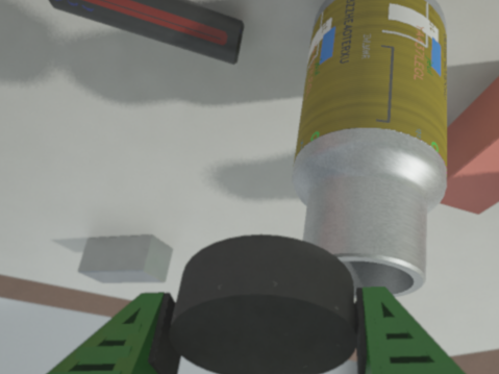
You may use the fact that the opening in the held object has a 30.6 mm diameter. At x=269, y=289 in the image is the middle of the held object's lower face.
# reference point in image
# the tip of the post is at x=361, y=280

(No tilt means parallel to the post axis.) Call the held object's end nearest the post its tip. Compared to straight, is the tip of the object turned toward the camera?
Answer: No
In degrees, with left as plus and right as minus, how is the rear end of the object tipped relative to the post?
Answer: -5°
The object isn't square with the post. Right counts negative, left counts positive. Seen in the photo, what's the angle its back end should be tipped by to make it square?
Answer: 5°
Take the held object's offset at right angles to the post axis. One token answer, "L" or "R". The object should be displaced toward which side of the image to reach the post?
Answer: R
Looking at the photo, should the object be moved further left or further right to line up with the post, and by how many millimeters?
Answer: Further right, 19.6 mm
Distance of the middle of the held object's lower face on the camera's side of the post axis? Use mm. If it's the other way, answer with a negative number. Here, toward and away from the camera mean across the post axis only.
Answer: 11.0
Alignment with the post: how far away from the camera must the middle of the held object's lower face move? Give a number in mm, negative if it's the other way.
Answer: 11.0
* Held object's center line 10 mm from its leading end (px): x=266, y=332
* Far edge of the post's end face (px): x=354, y=297
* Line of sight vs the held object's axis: 56°
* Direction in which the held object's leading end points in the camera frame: [-0.02, -0.80, 0.59]
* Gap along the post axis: 7.9 mm
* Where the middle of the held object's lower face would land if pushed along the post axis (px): x=274, y=253
